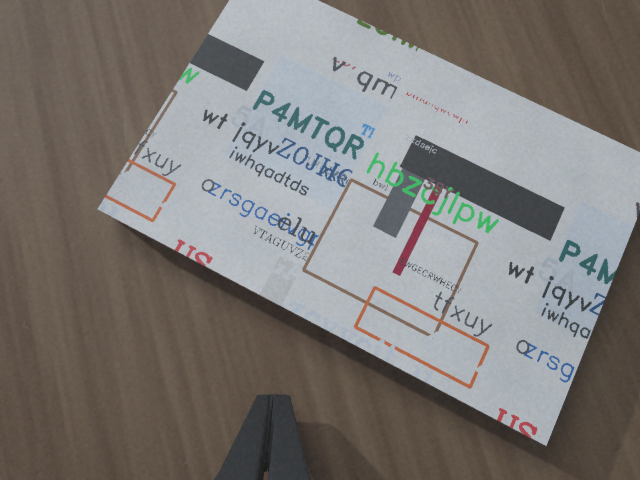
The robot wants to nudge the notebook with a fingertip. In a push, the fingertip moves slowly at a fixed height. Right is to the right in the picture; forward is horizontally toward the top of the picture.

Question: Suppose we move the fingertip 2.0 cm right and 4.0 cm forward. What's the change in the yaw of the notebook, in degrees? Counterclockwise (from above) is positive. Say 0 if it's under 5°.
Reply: 0
